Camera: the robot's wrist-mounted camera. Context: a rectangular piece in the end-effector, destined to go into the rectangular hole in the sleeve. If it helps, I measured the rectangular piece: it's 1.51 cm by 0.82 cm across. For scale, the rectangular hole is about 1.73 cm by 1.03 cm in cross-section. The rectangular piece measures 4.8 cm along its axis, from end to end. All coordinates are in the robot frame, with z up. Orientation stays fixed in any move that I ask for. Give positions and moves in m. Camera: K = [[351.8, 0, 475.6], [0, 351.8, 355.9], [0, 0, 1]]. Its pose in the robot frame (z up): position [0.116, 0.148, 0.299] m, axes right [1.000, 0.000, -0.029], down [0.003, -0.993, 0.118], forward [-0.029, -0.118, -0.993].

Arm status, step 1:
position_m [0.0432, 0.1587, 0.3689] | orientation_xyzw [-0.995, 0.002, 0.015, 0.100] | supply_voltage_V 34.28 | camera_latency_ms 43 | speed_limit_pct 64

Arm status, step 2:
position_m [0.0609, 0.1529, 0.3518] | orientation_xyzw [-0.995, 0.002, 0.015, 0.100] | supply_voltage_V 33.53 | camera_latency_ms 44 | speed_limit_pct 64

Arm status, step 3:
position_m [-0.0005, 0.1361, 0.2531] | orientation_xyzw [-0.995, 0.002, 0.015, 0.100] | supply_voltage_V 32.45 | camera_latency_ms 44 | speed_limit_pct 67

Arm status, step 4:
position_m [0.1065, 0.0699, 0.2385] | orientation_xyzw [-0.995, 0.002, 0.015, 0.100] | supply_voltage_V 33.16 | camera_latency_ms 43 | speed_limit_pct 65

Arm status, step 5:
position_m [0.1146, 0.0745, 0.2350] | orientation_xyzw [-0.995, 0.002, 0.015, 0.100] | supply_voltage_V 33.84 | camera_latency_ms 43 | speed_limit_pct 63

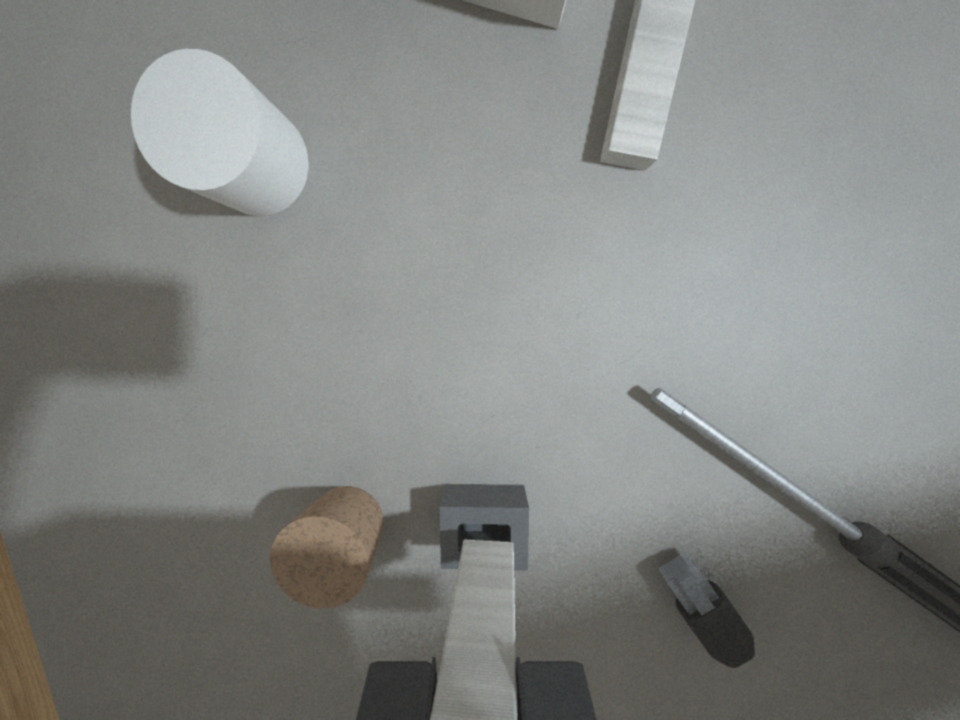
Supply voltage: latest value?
33.84 V
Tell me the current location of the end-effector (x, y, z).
[0.1146, 0.0745, 0.2350]
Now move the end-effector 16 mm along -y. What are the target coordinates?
[0.1146, 0.0585, 0.2350]
